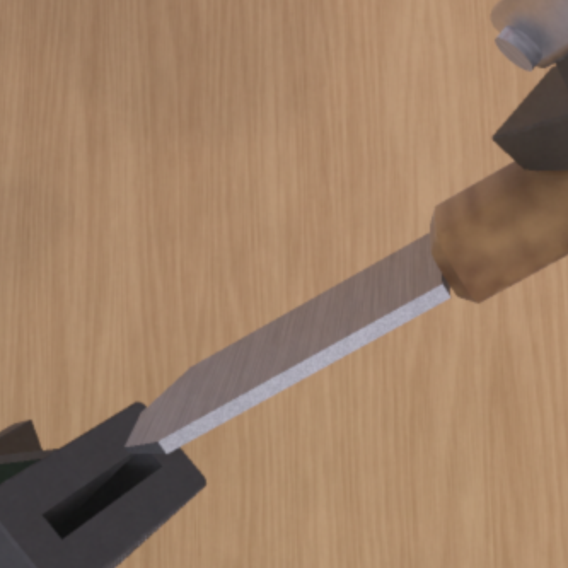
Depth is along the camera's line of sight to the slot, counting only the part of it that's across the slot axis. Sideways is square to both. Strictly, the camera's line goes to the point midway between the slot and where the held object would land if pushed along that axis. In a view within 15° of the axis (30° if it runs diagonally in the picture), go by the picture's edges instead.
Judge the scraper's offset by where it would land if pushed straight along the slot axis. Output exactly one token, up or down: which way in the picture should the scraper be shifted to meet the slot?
down
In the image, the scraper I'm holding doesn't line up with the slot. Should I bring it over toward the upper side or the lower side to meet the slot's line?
lower
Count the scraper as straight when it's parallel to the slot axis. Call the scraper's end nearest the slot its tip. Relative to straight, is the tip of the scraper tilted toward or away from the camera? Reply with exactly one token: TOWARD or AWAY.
TOWARD
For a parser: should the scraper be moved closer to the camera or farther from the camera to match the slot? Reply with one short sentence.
It should be moved closer to the camera.
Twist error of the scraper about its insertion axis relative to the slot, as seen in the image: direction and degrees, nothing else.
counterclockwise 17°
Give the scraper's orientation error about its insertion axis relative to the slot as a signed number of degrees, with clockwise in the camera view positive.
-17°
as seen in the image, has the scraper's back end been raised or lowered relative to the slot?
it's been lowered.
